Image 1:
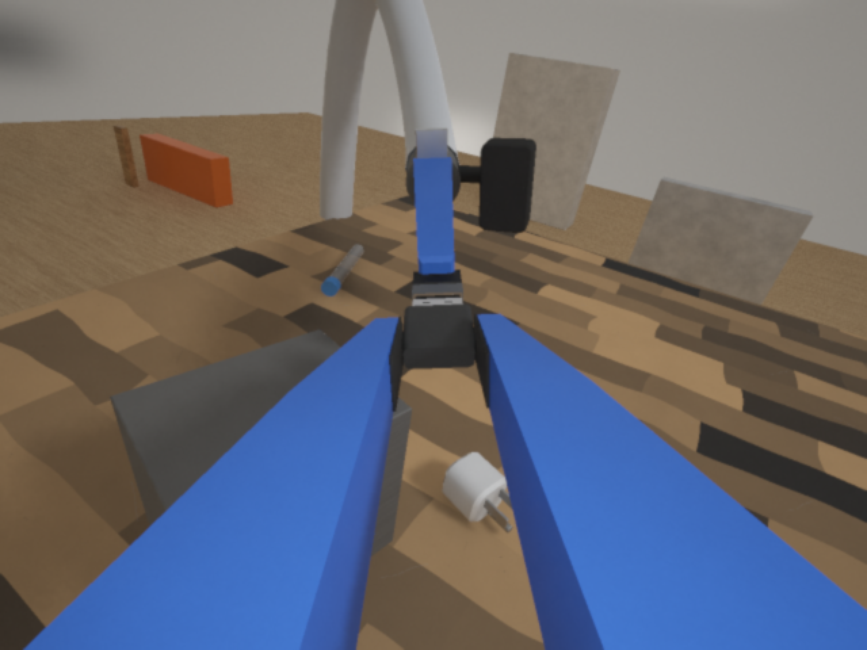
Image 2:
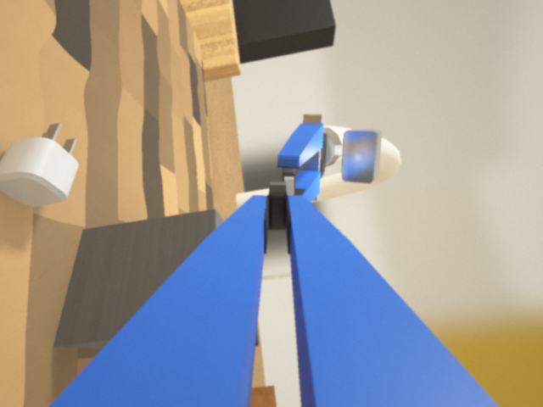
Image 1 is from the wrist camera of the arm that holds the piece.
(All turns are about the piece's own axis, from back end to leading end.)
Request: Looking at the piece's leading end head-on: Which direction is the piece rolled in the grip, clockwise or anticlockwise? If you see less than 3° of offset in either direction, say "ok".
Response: ok

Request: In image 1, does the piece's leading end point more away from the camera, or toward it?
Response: away
